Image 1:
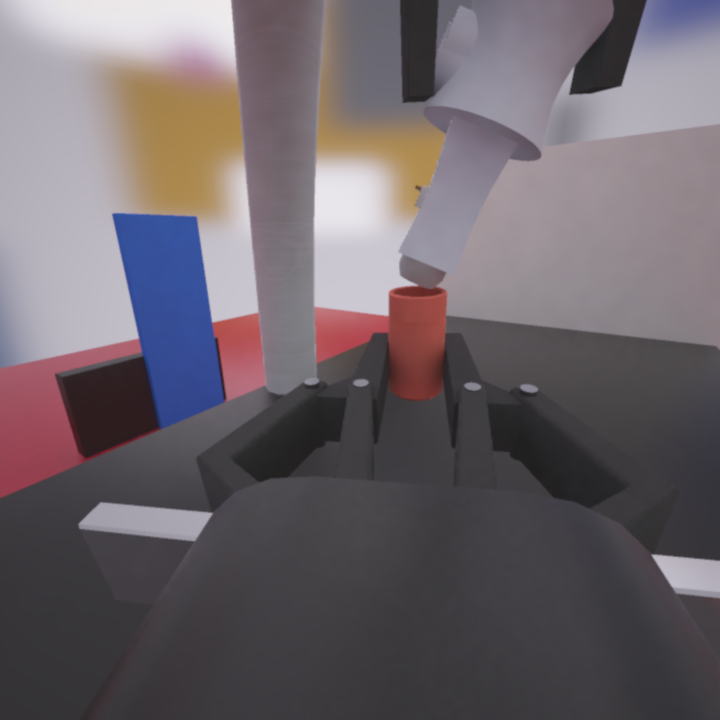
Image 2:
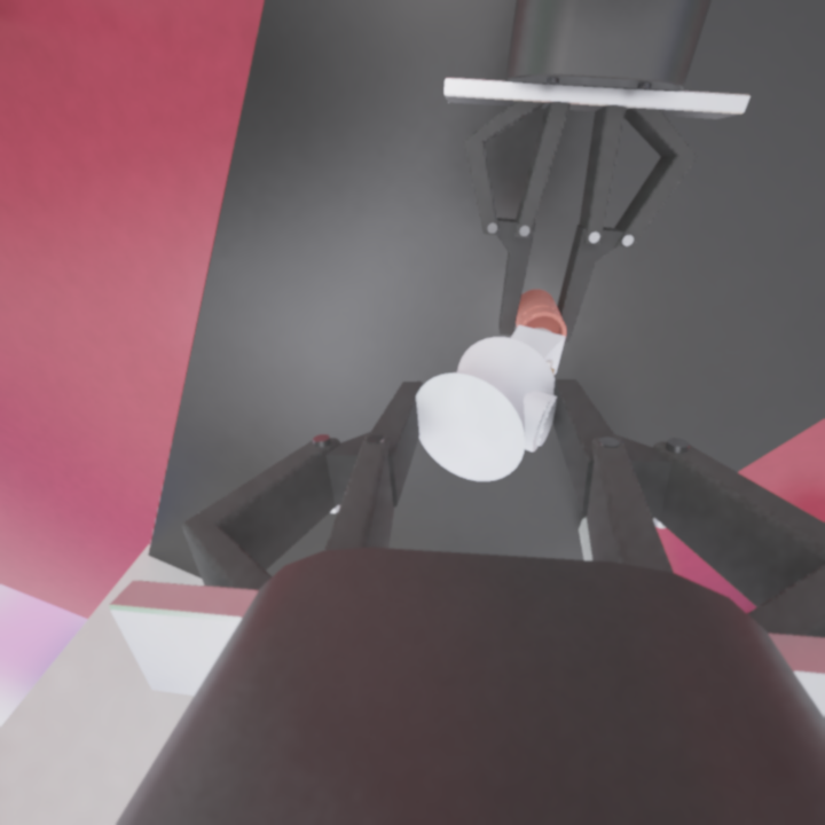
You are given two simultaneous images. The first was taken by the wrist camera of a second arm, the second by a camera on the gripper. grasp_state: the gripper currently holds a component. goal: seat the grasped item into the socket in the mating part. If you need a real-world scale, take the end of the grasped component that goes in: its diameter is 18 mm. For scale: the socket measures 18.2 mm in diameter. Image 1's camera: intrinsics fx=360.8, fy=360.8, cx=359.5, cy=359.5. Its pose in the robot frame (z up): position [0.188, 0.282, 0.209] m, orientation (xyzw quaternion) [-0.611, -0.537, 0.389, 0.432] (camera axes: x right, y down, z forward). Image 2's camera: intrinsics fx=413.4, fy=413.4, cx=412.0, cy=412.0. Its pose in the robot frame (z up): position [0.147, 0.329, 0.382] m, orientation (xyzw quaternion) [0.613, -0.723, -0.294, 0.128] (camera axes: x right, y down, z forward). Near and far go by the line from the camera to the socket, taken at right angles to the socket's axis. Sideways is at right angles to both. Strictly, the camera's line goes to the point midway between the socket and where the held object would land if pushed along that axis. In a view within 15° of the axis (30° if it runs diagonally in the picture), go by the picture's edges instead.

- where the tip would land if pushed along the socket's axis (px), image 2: (541, 341)
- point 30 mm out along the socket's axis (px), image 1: (419, 204)
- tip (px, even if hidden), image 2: (542, 343)
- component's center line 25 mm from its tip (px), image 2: (525, 362)
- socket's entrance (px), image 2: (542, 334)
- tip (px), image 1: (416, 281)
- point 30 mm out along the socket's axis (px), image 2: (550, 360)

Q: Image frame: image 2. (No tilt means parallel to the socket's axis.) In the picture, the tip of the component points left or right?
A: right

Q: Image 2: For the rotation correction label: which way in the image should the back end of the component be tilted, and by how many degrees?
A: Right, 21°
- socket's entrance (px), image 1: (417, 291)
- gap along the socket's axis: 0.0030 m
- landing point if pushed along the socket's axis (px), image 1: (416, 289)

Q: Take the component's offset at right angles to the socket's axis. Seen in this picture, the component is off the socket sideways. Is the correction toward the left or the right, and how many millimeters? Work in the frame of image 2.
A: Toward the right, 1.0 mm

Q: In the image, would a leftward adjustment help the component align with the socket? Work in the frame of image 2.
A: No
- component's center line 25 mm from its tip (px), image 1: (445, 215)

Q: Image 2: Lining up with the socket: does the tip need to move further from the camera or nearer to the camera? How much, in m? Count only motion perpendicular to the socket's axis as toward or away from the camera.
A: 0.0032 m nearer
